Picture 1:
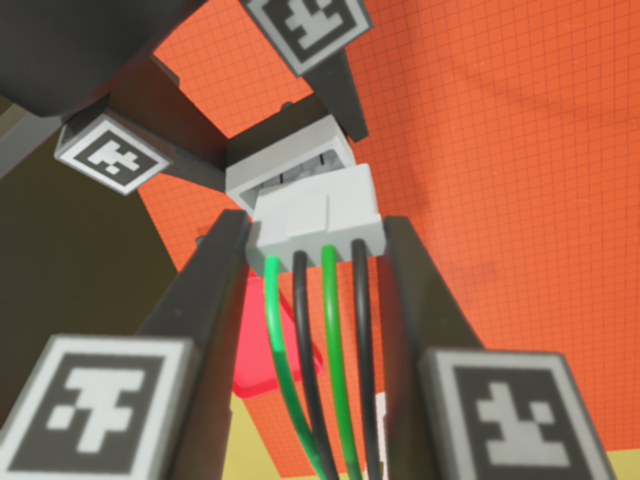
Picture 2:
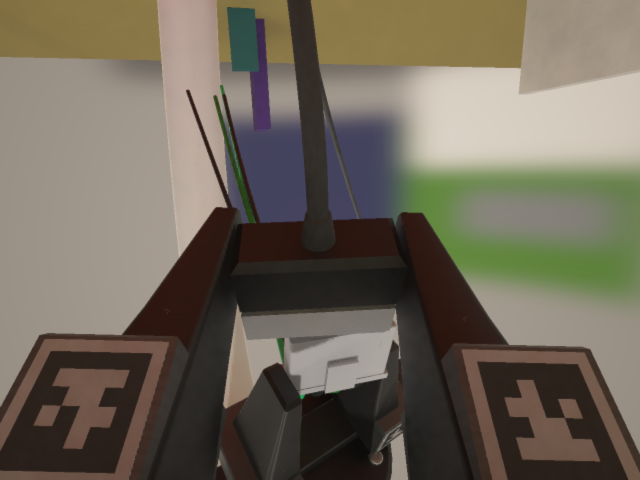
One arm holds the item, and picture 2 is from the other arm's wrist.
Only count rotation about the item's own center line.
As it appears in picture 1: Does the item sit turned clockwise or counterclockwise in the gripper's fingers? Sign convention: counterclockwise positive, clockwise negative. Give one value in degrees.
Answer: +19
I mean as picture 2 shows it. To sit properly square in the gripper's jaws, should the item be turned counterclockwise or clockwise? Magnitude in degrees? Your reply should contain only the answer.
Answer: 19 deg counterclockwise
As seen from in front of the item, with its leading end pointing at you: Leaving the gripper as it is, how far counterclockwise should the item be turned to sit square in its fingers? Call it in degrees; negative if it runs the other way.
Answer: +19
